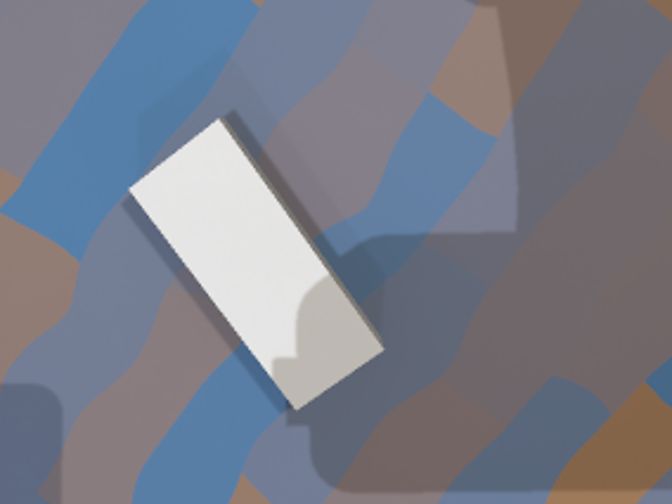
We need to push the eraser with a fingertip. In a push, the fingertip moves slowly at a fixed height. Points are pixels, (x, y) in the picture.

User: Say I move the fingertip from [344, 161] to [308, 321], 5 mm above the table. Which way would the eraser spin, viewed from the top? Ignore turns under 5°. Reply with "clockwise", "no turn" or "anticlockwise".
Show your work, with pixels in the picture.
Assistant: In the picture, it goes mostly down.
The center of mass is at [260, 266].
The push's line passes right of the center of mass.
Pushing down, right of the center of mass, turns it clockwise.
Answer: clockwise
